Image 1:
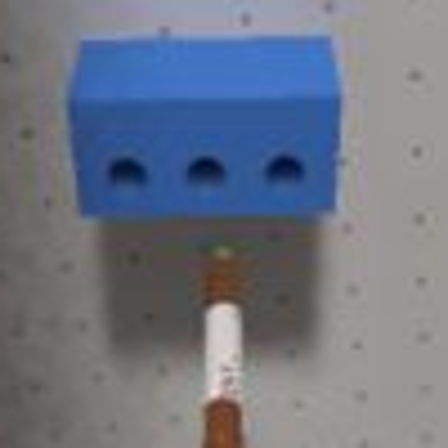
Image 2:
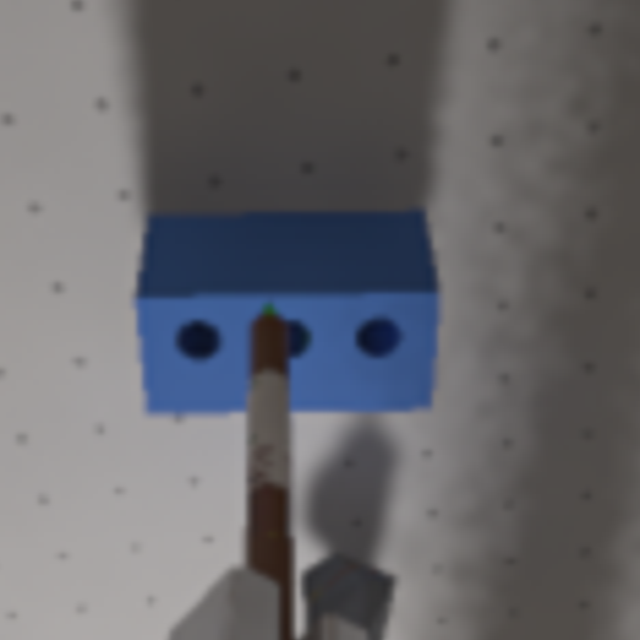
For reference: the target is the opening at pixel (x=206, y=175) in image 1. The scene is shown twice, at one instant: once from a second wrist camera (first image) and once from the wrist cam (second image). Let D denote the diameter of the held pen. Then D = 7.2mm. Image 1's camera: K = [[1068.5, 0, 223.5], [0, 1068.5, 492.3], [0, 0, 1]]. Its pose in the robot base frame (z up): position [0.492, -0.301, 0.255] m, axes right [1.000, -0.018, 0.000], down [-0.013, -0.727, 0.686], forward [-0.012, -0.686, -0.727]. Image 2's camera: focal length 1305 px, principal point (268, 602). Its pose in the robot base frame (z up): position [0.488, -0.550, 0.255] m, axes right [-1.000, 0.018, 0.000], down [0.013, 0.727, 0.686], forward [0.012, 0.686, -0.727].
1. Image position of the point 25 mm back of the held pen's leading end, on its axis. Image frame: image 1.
(223, 311)
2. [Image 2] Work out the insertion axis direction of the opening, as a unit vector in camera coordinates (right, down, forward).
[0.00, -0.69, 0.73]
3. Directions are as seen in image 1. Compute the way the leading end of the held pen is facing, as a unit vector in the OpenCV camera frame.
[0.00, -0.69, 0.73]
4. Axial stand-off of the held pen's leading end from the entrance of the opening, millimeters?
8.8 mm
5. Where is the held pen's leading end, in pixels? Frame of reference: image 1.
(223, 248)
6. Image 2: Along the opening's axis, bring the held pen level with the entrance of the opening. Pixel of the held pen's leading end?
(269, 279)
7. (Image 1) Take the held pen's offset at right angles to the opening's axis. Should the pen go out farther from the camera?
No
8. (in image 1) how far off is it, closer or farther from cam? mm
farther, 13.0 mm
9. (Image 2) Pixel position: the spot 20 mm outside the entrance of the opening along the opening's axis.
(289, 397)
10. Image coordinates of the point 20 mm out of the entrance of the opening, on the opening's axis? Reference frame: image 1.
(204, 221)
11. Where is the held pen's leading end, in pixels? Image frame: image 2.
(269, 303)
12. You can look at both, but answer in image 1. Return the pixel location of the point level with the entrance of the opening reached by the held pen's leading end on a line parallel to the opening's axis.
(223, 228)
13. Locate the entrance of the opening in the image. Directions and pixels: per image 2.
(288, 339)
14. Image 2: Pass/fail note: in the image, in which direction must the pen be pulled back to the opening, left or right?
Right
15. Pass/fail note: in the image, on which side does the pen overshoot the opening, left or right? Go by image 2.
Left
